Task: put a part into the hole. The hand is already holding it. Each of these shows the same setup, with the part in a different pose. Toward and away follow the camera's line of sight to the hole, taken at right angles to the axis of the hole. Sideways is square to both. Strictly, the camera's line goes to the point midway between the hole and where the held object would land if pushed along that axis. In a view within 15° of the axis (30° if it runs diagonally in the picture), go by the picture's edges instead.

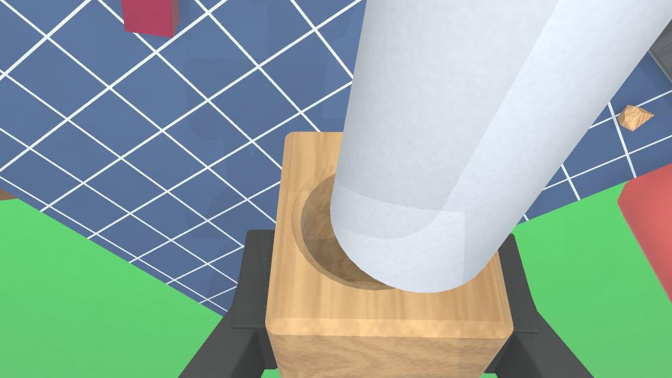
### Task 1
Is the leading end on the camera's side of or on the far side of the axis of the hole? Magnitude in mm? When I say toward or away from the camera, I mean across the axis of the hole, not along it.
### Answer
11 mm to the camera's side
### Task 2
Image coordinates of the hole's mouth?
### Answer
(372, 215)
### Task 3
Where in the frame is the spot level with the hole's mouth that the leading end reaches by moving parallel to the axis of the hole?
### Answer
(402, 264)
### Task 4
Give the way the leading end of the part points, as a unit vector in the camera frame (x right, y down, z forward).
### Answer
[-0.11, 0.59, 0.80]

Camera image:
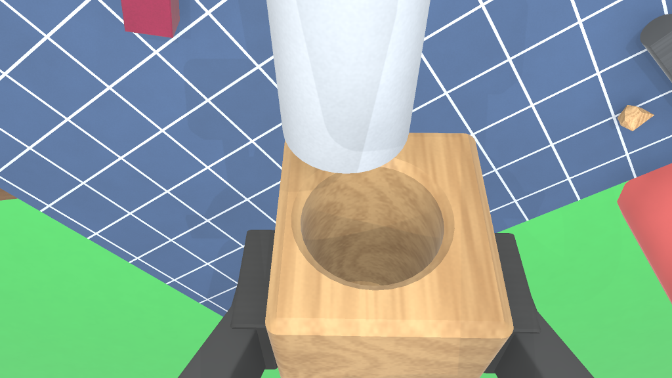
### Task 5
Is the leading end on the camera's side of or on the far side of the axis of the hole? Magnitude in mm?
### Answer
21 mm to the far side
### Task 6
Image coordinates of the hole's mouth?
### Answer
(372, 215)
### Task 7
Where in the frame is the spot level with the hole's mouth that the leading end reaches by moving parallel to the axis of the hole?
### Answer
(345, 144)
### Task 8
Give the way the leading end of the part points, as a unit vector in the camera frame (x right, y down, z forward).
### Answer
[0.00, 0.61, 0.79]

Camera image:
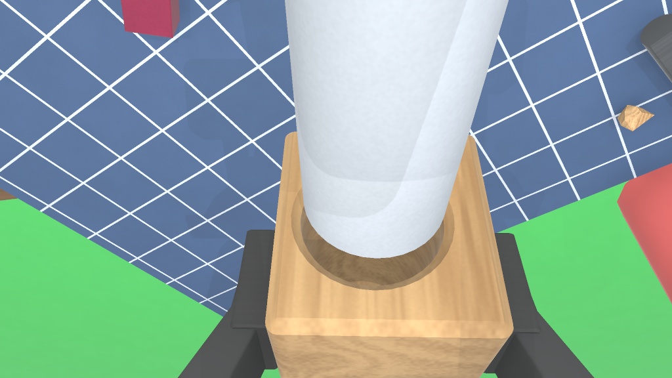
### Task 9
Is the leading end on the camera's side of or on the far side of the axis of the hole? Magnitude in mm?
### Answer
0 mm
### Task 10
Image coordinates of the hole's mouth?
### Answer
(372, 215)
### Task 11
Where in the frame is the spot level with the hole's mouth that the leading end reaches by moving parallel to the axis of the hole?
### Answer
(372, 215)
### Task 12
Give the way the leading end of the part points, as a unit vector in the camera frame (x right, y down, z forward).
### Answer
[0.00, 0.61, 0.79]

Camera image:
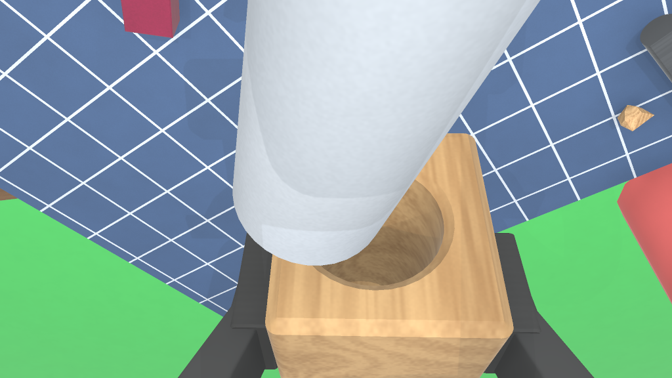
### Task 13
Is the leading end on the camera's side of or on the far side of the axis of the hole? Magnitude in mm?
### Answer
5 mm to the camera's side
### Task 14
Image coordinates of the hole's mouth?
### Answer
(372, 215)
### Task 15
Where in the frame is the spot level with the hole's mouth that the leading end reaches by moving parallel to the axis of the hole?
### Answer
(313, 232)
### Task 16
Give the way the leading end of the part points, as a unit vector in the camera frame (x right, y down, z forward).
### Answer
[-0.21, 0.48, 0.85]

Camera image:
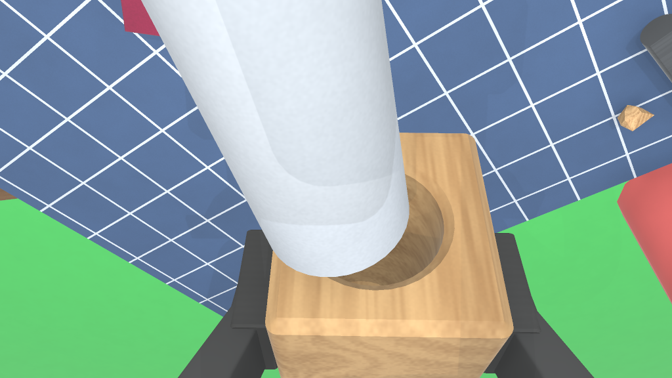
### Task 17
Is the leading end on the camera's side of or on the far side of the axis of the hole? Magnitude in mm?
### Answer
5 mm to the camera's side
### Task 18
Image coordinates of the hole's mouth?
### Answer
(372, 215)
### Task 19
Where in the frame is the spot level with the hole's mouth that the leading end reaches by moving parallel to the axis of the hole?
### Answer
(336, 231)
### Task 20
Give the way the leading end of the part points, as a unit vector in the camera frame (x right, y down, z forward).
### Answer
[0.19, 0.63, 0.75]

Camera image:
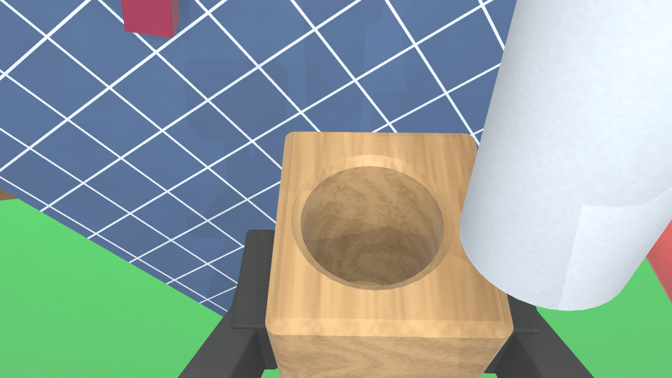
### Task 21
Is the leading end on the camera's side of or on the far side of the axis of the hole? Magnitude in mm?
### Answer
3 mm to the camera's side
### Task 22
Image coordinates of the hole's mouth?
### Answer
(372, 215)
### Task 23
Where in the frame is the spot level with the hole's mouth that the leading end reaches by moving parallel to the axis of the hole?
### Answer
(520, 274)
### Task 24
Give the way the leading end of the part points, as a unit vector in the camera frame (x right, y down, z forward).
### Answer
[0.00, 0.71, 0.70]

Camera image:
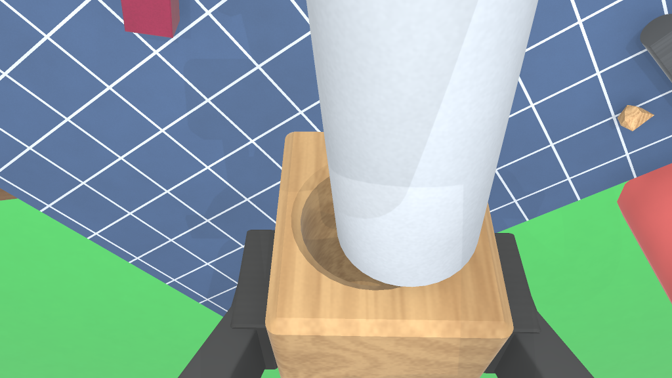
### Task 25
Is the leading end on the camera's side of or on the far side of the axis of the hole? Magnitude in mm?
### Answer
3 mm to the camera's side
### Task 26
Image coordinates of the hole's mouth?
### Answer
(372, 215)
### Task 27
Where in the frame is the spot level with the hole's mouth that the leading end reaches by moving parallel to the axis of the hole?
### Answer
(405, 231)
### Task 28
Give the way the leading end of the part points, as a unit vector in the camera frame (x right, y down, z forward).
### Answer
[0.08, 0.64, 0.77]

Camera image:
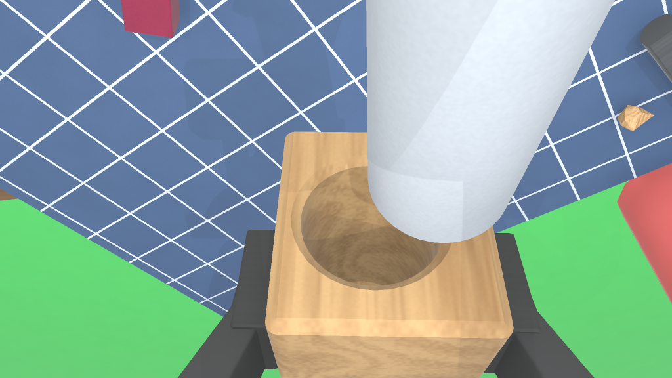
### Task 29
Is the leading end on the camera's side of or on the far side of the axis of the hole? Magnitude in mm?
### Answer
7 mm to the far side
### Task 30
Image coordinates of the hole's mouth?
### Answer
(372, 215)
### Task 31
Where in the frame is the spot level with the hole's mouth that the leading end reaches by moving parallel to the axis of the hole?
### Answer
(432, 202)
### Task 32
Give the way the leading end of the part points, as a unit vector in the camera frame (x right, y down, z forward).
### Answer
[0.06, 0.49, 0.87]
